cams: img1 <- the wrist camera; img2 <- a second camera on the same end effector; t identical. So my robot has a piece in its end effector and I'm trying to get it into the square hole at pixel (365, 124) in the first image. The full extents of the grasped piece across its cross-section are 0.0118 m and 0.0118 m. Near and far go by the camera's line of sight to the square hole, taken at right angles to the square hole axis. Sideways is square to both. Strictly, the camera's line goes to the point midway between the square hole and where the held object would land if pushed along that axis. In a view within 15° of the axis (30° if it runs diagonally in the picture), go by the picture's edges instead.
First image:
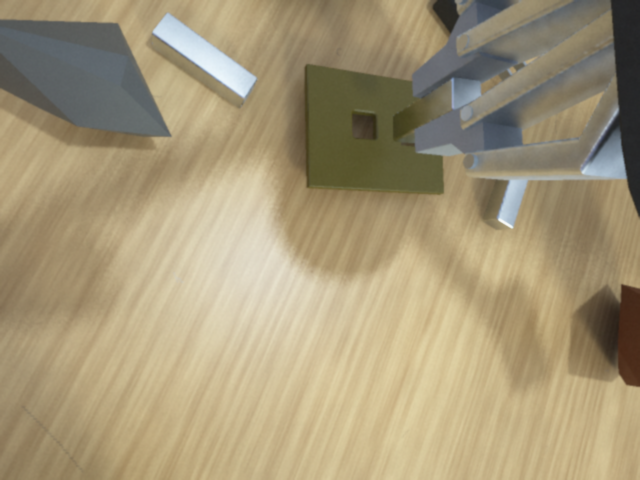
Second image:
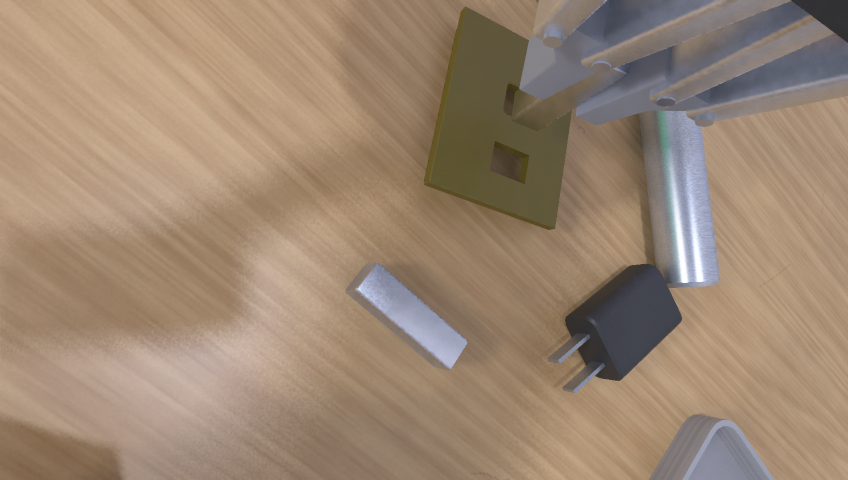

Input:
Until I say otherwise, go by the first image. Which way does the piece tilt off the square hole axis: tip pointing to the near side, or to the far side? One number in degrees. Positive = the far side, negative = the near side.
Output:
3.4

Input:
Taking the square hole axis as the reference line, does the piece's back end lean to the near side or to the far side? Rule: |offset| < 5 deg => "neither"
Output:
neither
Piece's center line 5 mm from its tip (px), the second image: (535, 105)
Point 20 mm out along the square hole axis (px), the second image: (554, 81)
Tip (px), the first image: (404, 129)
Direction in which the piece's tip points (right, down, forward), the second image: [-0.39, 0.18, 0.90]
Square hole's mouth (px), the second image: (520, 102)
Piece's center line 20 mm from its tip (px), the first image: (430, 115)

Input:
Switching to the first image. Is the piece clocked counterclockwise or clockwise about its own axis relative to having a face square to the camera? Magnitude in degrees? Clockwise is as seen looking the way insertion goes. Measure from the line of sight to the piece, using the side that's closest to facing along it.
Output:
Clockwise, 28.9 deg

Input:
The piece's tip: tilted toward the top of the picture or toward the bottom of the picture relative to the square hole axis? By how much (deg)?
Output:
Up, 1.1 deg

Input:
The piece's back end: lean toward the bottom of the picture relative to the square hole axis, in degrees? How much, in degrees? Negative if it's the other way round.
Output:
1.1
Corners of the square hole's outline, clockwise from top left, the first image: (352, 110), (376, 113), (377, 139), (352, 137)
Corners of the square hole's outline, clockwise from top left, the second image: (509, 81), (535, 94), (531, 123), (503, 111)
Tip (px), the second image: (526, 111)

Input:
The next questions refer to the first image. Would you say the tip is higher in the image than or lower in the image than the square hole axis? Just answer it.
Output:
Lower

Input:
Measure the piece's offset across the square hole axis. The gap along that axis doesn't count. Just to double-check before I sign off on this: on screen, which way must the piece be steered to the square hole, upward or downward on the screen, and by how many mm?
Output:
Upward, 11 mm
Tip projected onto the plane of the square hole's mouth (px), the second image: (503, 125)
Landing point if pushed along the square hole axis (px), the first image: (387, 139)

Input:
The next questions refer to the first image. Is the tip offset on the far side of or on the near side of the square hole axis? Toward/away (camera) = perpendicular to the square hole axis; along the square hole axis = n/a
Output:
Far side
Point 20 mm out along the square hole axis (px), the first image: (386, 108)

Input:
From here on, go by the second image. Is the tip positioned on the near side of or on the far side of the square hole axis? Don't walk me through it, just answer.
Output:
Near side

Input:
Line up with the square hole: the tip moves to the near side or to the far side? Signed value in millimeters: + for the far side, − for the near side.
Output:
13
